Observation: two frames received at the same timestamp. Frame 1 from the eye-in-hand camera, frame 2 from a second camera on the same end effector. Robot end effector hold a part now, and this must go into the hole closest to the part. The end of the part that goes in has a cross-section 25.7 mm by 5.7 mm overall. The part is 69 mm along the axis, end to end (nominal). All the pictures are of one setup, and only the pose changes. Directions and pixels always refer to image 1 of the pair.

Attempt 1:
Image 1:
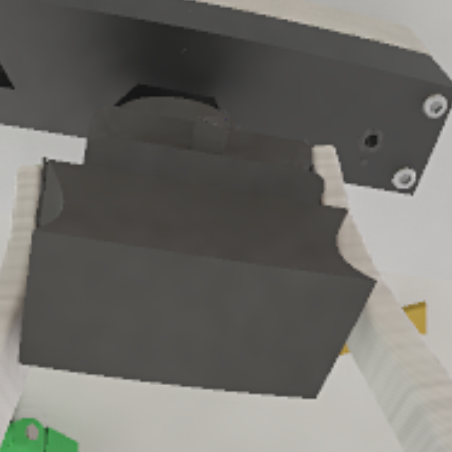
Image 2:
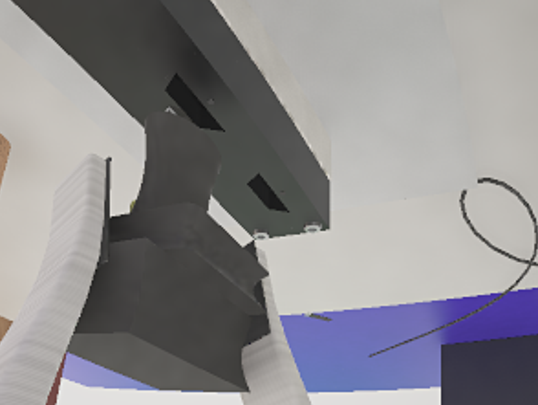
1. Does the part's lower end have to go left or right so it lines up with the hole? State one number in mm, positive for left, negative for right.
0.5
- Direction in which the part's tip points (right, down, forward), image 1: [-0.02, -0.55, 0.83]
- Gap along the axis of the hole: 6.0 mm

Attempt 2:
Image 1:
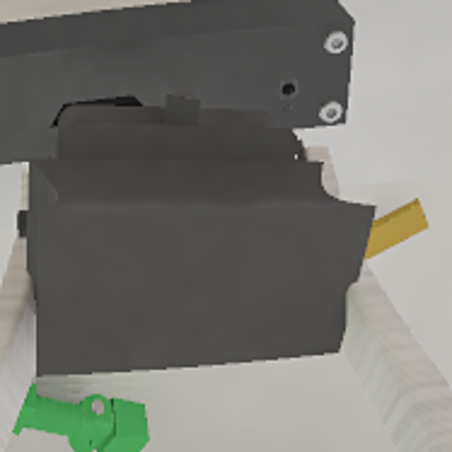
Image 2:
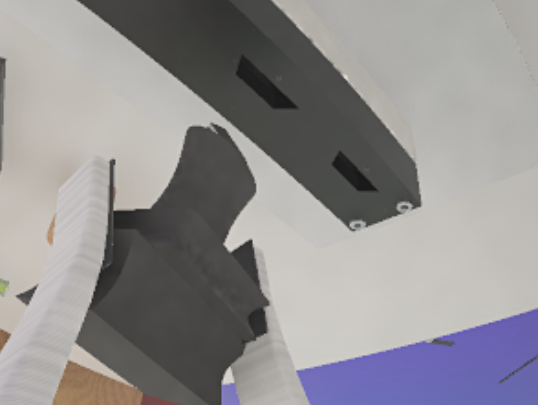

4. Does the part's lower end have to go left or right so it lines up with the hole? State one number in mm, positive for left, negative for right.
4.2
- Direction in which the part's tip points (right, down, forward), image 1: [-0.25, -0.39, 0.88]
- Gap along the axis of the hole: 24.5 mm

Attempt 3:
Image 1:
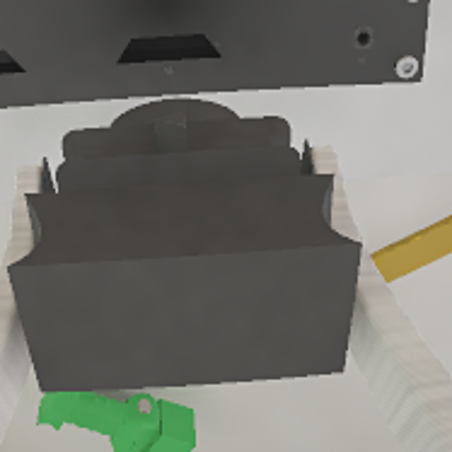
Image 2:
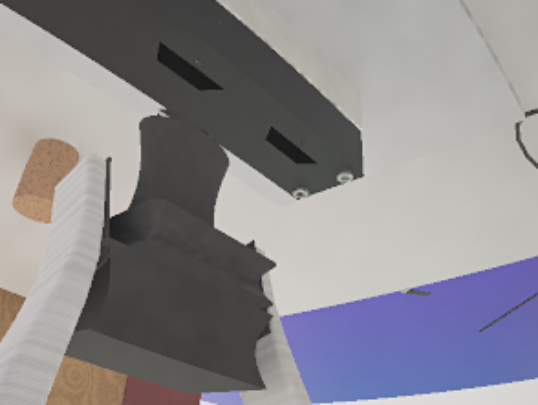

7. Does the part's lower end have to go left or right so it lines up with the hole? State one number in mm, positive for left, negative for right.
0.4
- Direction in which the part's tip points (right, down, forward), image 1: [-0.02, -0.55, 0.84]
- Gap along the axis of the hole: 24.7 mm
